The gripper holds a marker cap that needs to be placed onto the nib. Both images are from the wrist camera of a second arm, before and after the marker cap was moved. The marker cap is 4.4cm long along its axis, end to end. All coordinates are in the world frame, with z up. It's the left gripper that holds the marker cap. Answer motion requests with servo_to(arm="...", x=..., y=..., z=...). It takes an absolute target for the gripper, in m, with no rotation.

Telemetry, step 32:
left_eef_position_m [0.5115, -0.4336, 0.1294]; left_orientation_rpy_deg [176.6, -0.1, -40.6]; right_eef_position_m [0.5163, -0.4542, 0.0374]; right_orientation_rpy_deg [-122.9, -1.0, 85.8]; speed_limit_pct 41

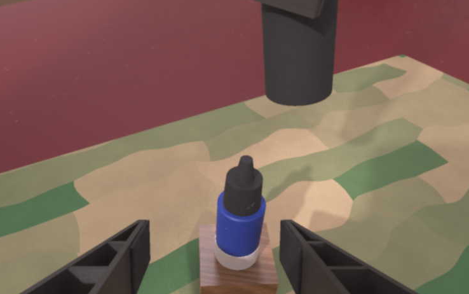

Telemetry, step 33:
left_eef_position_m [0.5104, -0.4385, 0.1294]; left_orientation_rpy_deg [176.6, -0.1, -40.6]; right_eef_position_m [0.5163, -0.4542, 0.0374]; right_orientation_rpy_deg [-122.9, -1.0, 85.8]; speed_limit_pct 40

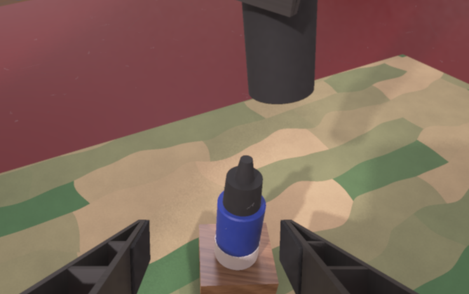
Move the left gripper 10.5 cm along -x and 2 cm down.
servo_to(arm="left", x=0.4054, y=-0.4385, z=0.1094)
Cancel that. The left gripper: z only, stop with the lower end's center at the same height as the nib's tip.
servo_to(arm="left", x=0.5104, y=-0.4385, z=0.0998)
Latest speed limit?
40%
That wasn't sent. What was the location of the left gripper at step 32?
[0.5115, -0.4336, 0.1294]
